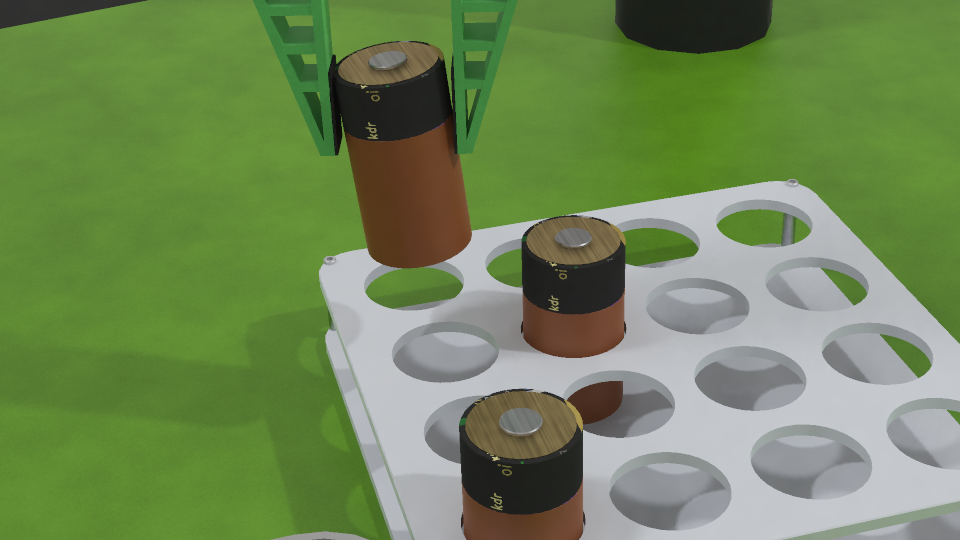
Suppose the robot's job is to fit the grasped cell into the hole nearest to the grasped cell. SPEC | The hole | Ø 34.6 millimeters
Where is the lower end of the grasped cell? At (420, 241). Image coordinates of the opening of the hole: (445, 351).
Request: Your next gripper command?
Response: Swing the grasped cell's tail end 6° to the right, pivoting on its tip. Shift the grasped cell 6.1 mm to the right and 6.6 mm nearer to the camera. Then guide it straight in.

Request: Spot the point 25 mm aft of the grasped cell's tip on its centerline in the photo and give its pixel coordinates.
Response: (407, 171)

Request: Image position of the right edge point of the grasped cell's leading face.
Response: (472, 233)

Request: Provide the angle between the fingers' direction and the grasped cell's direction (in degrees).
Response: 6

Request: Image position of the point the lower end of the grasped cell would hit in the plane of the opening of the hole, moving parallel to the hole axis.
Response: (425, 340)

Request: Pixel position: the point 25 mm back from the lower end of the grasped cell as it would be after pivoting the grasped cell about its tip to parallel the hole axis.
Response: (415, 170)
